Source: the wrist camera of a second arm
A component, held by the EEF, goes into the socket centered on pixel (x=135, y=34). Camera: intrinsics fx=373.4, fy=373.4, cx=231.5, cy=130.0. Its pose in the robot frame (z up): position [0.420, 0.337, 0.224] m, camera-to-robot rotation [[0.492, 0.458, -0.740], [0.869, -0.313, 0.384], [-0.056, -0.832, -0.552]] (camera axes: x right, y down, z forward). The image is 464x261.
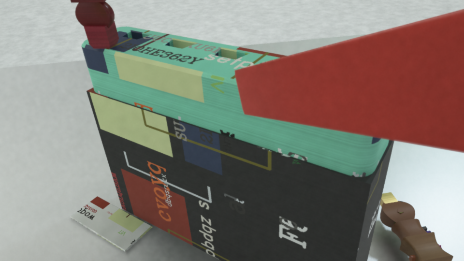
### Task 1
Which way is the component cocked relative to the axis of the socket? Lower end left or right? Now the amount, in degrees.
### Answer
2° right
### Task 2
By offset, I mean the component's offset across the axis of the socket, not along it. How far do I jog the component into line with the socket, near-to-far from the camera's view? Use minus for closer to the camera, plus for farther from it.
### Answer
+13.3 mm
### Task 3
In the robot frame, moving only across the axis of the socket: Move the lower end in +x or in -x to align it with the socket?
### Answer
-x
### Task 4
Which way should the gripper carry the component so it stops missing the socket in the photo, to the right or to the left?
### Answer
It should carry it to the right.
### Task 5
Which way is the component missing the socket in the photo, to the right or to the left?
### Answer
It's missing it to the left.
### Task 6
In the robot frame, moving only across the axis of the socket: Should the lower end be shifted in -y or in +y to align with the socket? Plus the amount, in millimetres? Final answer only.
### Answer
22.1 mm +y
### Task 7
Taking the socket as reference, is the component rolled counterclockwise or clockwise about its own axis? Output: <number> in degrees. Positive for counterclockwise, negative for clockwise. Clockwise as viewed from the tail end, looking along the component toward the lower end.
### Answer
23
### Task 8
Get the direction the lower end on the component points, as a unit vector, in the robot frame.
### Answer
[-0.04, 0.04, -1.00]
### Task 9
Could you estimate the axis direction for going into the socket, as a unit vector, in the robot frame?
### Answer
[0.00, 0.00, -1.00]
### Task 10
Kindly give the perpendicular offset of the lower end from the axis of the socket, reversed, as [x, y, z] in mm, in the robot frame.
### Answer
[-9.1, 22.1, 0.0]
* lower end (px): (104, 46)
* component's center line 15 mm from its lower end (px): (97, 22)
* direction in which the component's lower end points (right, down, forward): [0.07, 0.80, 0.59]
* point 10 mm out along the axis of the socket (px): (131, 19)
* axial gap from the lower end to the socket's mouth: 0.4 mm
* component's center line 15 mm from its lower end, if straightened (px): (97, 21)
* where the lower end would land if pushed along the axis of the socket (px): (104, 46)
